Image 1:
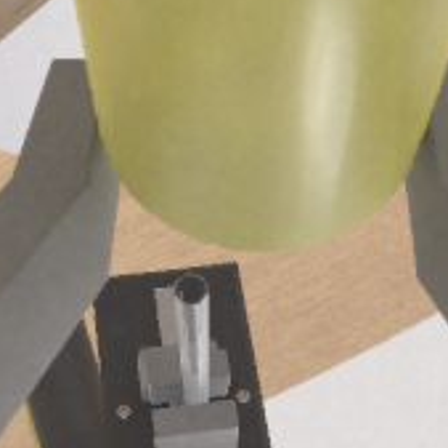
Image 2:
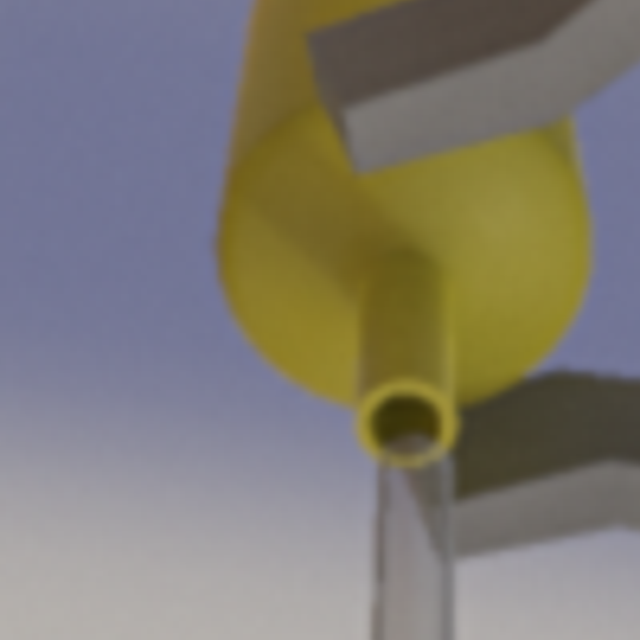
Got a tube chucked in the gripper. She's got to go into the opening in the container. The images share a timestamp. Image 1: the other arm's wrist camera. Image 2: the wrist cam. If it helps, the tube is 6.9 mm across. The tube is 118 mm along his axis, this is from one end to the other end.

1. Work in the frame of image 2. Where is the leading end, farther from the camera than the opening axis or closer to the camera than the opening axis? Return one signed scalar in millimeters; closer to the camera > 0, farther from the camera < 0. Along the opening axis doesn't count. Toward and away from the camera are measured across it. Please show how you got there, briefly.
Image 2: leading end at (414, 467), opening at (405, 425)
Image 1: leading end at (190, 289), opening at (252, 221)
Let g be the gap along the axis, d the offset away from image 2's camera, and s the offset to the right in image 2
s ≈ 0.8 mm
In image 2 it looks 4.0 mm out along the axis: 0.51 g + 0.86 d = 4.0
In image 1 it looks -11.3 mm across the axis (right is positive): 0.97 d + 0.22 s = -11.3
Solving: g = 27.8 mm, d = -11.8 mm
Answer: 11.8
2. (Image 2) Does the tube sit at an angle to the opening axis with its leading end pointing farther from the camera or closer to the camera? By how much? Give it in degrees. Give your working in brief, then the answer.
Leading end at (414, 467)
20 mm back along its center line: (413, 588)
If it were straight, that would be at (416, 589)
The difference has a component of 1.4 px closer to the camera
At about 9.6 px/mm, that's 1.4 / 9.6 = 0.1 mm
Its back end leans asin(0.1 / 20) = 0° that way
Answer: 0°
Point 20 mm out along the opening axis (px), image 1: (249, 263)
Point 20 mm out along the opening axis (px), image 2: (406, 528)
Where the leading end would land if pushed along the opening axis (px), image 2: (412, 326)
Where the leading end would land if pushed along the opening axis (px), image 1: (186, 234)
